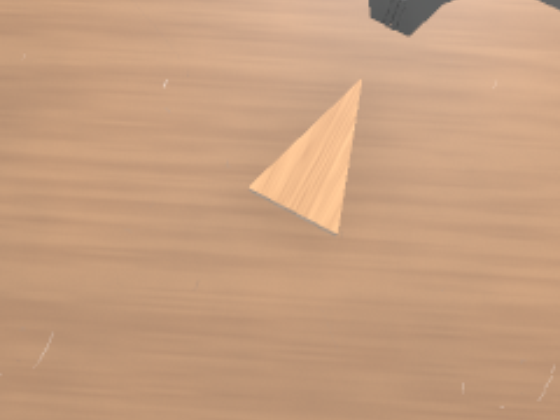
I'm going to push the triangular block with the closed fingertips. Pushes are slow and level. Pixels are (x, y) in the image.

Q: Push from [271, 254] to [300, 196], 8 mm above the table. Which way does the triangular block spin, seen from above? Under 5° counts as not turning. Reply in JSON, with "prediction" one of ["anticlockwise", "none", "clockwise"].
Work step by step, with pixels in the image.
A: In the image, it goes mostly up.
The center of mass is at [315, 168].
The push's line passes through the center of mass.
Pushing up, through the center of mass, slides it with almost no turn.
Answer: {"prediction": "none"}
